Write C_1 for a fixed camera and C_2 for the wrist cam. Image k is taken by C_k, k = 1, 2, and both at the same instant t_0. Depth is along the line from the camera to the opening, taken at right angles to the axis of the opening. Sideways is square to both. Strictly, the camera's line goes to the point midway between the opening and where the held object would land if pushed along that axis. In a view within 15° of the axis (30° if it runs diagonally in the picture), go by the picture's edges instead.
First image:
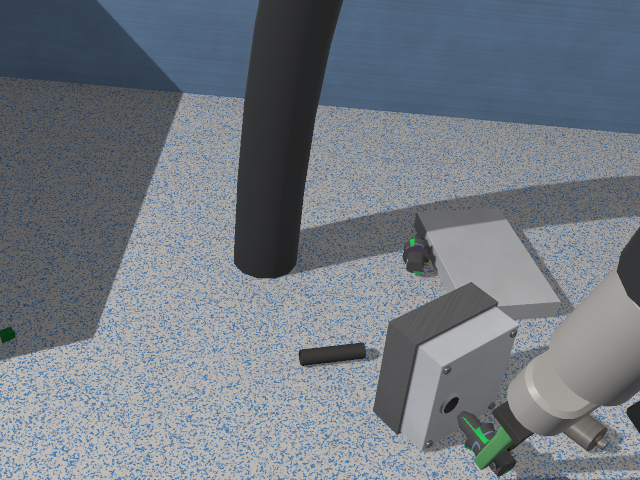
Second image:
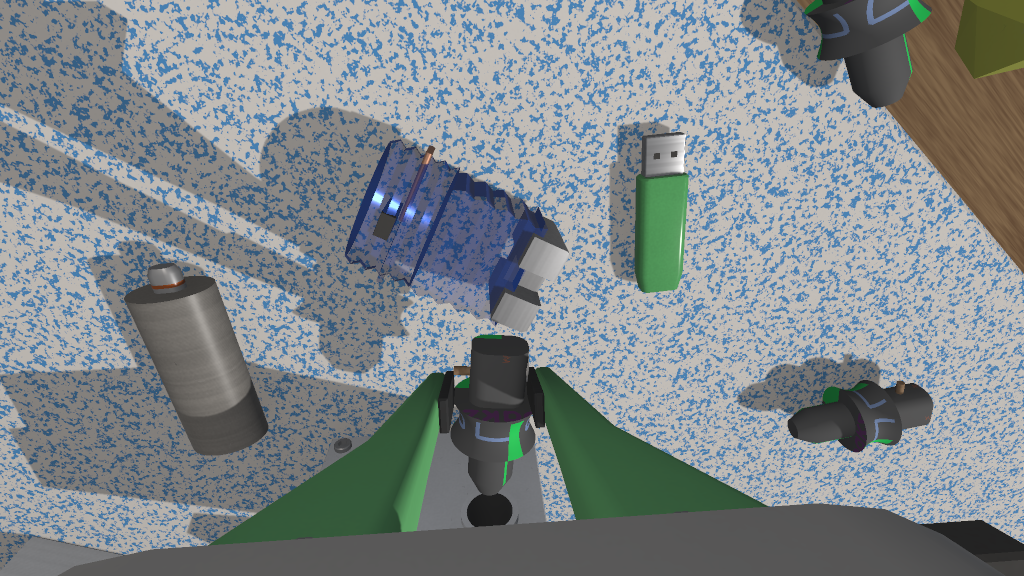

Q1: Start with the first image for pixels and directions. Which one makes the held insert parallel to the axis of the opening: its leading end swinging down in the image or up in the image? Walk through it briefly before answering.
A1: Leading end at [461, 414]
30 mm back along its center line: [488, 447]
If it were straight, that would be at [492, 442]
The difference has a component of 5.9 px down in the image
At about 1.48 px/mm, that's 5.9 / 1.48 = 4.0 mm
Its tail end leans asin(4.0 / 30) = 8° that way, so its leading end points up in the image
Answer: down
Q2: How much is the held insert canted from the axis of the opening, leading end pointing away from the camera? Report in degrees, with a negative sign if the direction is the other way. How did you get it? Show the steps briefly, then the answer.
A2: If it were straight, the held insert would be seen about 68° from end-on
It's seen about 68° from end-on
Its tail end leans 68 - 68 = 0°
Answer: 0
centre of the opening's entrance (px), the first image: [451, 405]
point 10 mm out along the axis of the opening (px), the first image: [461, 414]
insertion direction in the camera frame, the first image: [-0.61, -0.51, 0.61]
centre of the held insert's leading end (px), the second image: [488, 486]
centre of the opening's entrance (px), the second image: [489, 510]
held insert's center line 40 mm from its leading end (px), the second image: [498, 373]
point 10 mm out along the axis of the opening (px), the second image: [488, 487]
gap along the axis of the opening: 10.0 mm
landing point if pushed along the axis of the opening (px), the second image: [490, 509]
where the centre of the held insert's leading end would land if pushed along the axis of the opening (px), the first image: [451, 405]
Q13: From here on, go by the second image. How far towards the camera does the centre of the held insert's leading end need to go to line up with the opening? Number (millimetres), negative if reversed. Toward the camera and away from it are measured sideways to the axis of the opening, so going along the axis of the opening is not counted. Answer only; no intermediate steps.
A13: 0.4
